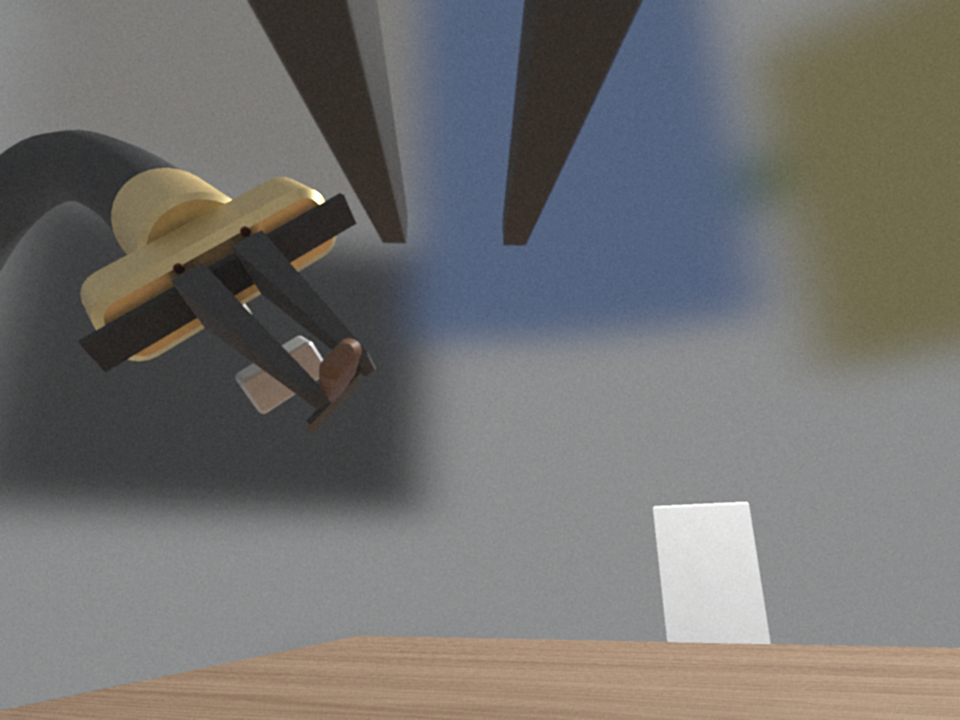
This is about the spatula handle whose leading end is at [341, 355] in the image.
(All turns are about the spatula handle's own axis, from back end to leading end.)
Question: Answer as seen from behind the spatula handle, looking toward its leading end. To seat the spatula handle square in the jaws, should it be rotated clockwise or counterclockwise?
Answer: counterclockwise
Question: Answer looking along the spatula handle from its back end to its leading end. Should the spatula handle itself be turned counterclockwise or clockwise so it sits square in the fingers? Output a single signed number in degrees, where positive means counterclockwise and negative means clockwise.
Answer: 11
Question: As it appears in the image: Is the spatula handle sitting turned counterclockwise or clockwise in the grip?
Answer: counterclockwise
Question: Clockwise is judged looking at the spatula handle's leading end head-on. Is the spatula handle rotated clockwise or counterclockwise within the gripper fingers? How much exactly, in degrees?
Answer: counterclockwise, 11 degrees
